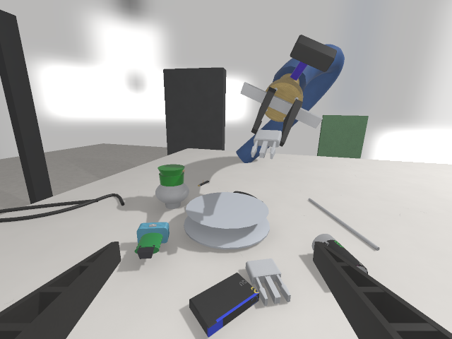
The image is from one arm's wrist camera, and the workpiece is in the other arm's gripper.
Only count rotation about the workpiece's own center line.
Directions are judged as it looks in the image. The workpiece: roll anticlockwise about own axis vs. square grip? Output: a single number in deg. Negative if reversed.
25
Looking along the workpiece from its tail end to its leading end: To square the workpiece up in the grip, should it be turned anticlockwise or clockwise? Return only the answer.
Anticlockwise
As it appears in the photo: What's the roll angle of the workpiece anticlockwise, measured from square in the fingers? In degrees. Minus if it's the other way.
25
